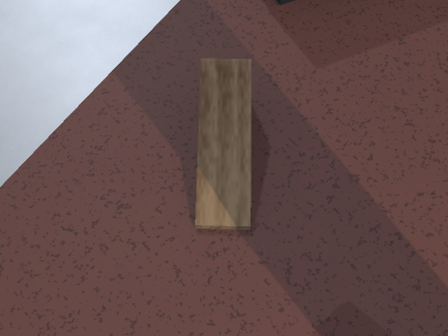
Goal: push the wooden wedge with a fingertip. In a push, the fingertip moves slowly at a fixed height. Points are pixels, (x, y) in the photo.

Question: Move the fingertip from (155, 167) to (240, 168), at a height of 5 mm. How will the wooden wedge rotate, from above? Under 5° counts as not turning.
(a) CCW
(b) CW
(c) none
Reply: a
